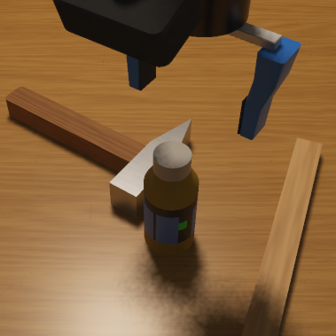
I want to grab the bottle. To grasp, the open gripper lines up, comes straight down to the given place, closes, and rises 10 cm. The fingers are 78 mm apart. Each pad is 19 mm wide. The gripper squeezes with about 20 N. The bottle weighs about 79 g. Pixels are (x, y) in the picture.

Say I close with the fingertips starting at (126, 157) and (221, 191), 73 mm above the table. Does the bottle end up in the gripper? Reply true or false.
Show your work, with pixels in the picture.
Way in: clear.
The fingers overlap it by 22 mm from their tips.
Width at the pads: 34 mm
Once gripped, the pads press on it about 30° from head-on.
Weight: about 79 g
Center of mass: (170, 202), 2 mm horizontally from the middle of where it's gripped
The pads can hold that.
Answer: true
